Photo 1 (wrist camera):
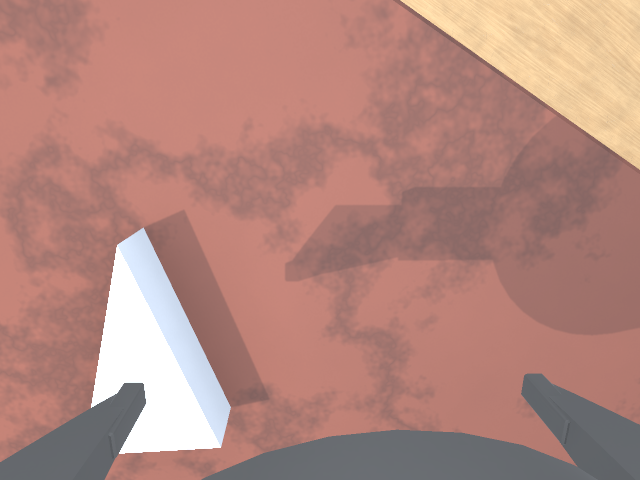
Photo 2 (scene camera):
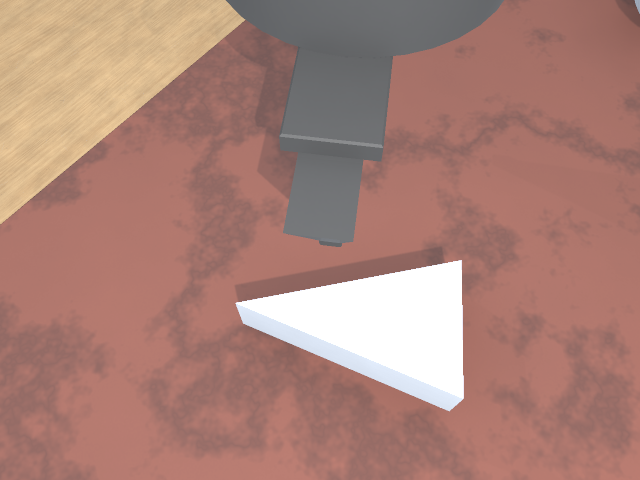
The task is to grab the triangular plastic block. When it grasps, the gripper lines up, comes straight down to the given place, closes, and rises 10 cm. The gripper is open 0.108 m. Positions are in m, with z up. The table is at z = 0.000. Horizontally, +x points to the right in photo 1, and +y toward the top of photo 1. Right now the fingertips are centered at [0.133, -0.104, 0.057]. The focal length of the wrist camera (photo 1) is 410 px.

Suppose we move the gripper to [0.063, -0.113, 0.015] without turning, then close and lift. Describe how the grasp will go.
It's held firmly, and lifts cleanly.

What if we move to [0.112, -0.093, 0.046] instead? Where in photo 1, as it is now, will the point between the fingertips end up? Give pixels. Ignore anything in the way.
[265, 340]

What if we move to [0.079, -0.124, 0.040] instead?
[170, 413]
